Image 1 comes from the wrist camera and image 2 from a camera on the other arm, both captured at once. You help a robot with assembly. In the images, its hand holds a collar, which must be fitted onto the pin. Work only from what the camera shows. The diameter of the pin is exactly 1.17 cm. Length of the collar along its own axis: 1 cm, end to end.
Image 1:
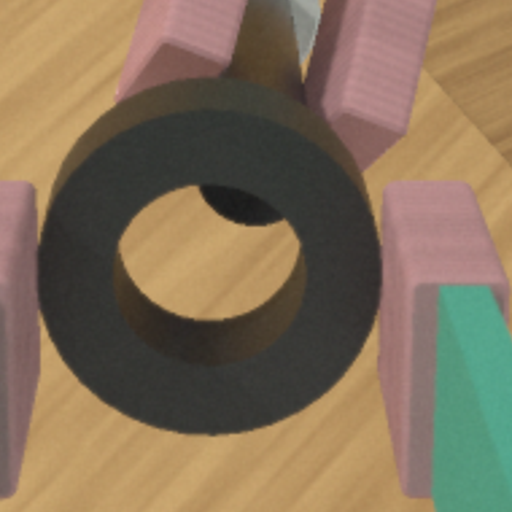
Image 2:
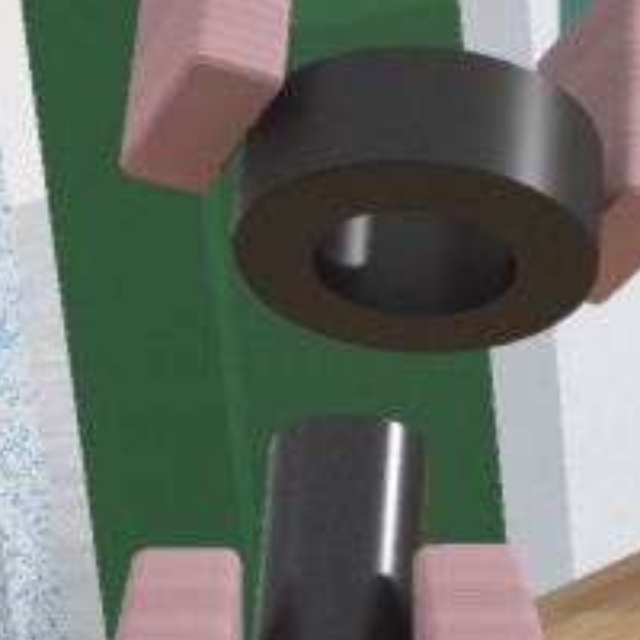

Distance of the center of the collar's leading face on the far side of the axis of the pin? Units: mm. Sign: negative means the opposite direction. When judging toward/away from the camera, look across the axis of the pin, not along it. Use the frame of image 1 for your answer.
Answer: 0.4
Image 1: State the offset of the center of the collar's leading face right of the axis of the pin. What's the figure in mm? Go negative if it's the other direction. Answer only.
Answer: -4.4
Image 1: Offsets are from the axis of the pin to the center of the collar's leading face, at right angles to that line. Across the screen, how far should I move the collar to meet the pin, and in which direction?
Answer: 4.4 mm to the right
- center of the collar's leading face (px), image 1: (209, 234)
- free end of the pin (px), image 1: (255, 168)
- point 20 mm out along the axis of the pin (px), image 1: (260, 238)
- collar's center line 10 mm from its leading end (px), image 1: (209, 274)
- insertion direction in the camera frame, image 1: [-0.01, -0.28, 0.96]
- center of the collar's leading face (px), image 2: (414, 265)
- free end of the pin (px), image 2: (350, 450)
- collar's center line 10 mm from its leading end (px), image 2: (421, 157)
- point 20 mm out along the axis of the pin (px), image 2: (367, 220)
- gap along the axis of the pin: 17.5 mm
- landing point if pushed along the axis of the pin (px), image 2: (401, 467)
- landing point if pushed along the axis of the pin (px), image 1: (209, 174)
